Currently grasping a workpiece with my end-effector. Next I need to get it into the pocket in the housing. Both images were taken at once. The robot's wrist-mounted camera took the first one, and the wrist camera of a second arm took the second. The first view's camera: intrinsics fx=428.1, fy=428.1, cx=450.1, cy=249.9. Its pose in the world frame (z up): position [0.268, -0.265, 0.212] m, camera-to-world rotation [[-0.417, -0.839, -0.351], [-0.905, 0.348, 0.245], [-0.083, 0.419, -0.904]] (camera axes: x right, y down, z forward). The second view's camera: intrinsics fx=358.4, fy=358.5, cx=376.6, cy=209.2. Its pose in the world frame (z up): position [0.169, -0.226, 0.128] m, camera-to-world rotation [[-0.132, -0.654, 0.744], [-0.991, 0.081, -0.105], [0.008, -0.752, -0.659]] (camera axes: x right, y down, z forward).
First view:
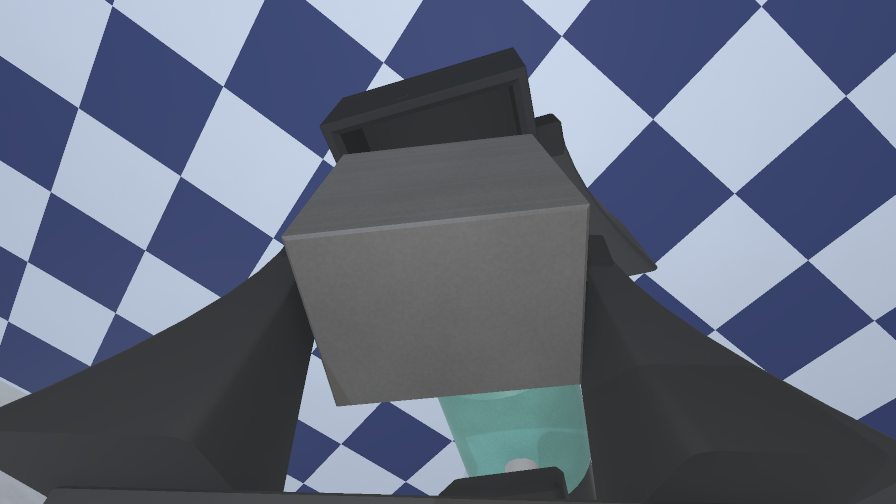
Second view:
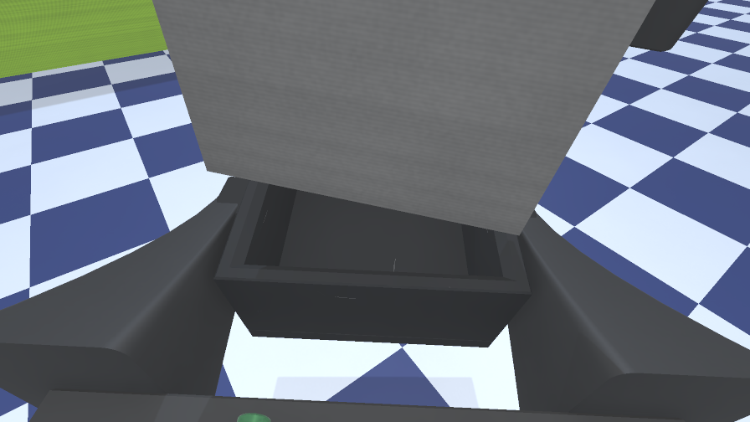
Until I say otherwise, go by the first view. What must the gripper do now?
Tilt the workpiece's back end 6° to the far side, pivoting on its leading end. Twist it 10° counterclockwise, as seen from its back end. Shift the workpiece 2.6 mm to the near side. Then push it straight in.
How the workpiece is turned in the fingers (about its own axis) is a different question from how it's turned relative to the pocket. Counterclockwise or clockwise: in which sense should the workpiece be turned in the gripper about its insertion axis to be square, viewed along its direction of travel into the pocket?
Clockwise
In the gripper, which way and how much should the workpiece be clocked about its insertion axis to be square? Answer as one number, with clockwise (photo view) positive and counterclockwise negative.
8°
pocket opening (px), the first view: [443, 177]
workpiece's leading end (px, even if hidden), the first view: [445, 211]
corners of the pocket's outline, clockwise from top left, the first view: [338, 136], [513, 86], [537, 214], [387, 249]
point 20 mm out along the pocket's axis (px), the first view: [441, 205]
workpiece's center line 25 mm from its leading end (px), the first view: [445, 249]
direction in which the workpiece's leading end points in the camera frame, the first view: [-0.02, -0.46, 0.89]
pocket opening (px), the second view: [377, 188]
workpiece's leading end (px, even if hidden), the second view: [381, 136]
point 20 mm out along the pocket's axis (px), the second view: [380, 123]
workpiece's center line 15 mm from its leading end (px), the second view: [389, 65]
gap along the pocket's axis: 18.8 mm
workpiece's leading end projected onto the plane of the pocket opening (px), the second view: [378, 196]
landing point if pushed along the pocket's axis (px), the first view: [446, 184]
